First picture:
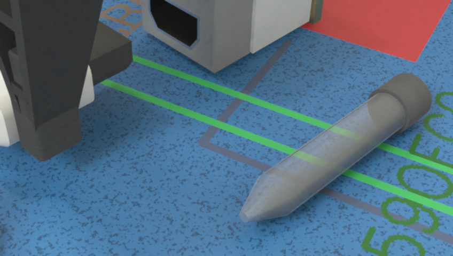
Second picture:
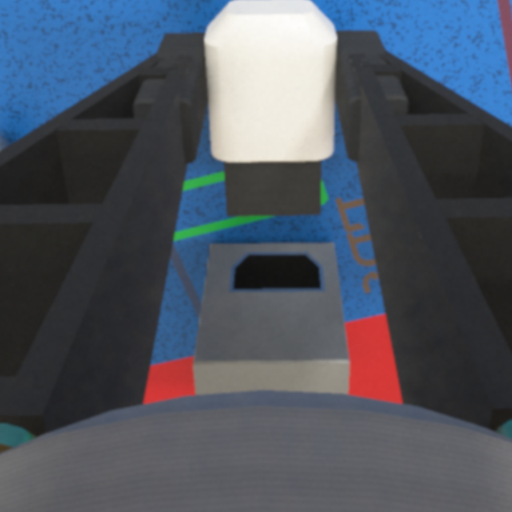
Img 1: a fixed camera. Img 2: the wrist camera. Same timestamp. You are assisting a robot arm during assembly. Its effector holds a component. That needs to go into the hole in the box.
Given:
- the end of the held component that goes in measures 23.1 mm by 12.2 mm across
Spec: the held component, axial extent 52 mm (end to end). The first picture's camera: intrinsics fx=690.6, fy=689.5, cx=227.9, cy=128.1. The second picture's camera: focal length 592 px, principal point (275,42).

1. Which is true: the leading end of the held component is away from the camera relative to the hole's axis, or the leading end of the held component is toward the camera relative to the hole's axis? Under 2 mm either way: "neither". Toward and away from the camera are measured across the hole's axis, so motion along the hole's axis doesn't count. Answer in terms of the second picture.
Toward
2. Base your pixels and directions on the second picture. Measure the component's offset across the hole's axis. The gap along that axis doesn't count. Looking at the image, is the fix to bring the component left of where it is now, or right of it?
The fix is to bring it right.
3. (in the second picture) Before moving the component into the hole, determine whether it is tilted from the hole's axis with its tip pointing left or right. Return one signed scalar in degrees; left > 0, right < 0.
0
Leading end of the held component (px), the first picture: (109,41)
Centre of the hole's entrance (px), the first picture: (173,21)
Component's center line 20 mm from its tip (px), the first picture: (56,67)
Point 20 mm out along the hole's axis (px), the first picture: (127,43)
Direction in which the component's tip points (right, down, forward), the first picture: [0.70, -0.45, 0.56]
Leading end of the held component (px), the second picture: (273,200)
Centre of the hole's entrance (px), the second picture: (277,271)
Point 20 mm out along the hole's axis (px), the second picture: (276,213)
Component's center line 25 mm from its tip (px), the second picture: (272,114)
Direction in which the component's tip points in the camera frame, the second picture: [0.01, 0.92, 0.39]
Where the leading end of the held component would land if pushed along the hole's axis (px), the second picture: (274,283)
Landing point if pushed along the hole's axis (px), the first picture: (174,10)
